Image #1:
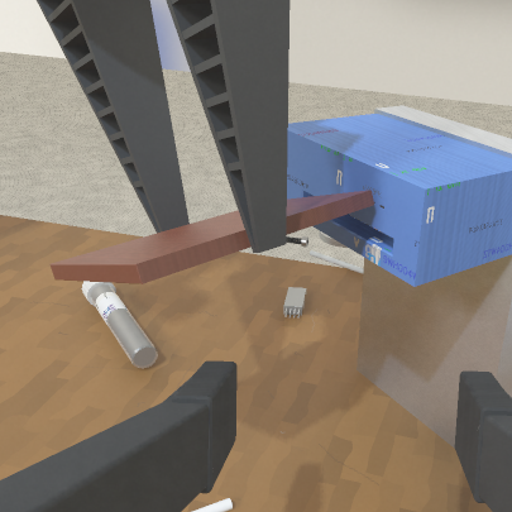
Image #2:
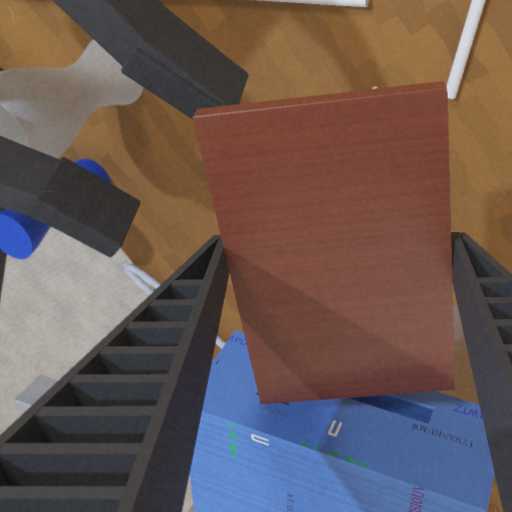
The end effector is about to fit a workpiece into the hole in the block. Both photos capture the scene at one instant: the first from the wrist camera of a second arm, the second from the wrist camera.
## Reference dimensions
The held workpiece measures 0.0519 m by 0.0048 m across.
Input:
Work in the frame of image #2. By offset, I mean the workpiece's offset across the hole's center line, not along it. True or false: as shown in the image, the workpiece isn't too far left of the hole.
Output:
True
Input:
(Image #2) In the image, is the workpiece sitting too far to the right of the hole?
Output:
Yes
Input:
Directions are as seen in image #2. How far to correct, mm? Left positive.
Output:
4 mm
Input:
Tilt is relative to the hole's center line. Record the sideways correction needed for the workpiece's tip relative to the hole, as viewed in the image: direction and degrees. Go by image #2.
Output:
Left, 10°
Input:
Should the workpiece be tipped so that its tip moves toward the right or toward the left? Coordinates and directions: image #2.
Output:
Its tip should move toward the left.
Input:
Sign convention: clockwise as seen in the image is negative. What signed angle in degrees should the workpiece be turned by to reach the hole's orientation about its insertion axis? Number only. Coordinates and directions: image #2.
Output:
-20
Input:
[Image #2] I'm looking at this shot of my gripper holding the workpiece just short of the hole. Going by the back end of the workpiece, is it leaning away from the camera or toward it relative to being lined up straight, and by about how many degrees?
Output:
Away from the camera, 3°
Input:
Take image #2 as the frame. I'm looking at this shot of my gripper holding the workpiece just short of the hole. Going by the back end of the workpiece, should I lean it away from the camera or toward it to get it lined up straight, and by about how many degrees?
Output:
Toward the camera, 3°
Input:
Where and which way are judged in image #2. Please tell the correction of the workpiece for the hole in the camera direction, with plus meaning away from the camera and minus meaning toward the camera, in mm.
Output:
+7 mm
